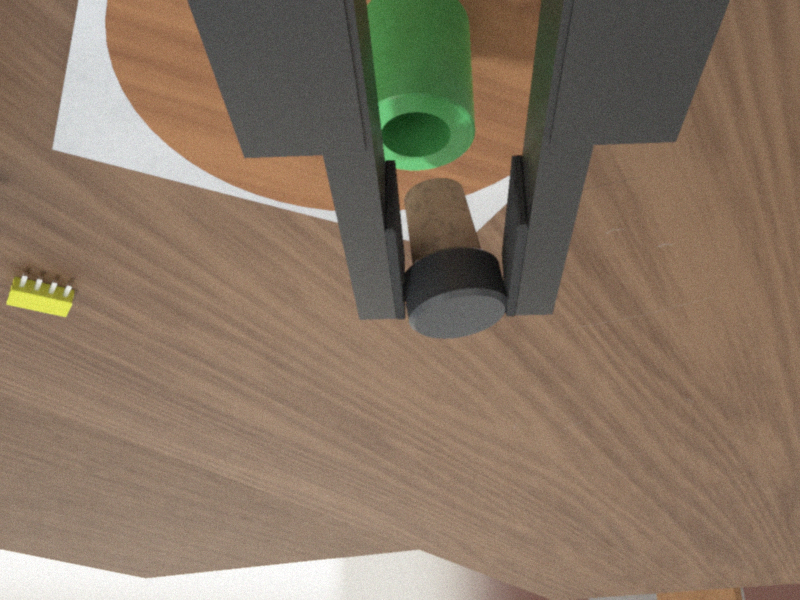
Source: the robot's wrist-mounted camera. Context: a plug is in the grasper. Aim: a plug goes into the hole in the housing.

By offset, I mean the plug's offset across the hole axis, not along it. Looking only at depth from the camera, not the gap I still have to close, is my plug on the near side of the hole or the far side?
It's on the far side.
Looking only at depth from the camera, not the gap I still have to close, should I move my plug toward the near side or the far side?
Toward the near side.
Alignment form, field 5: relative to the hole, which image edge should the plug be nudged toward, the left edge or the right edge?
Left edge
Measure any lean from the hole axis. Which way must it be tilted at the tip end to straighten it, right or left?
right
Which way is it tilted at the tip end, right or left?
left
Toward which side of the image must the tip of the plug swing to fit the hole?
Right
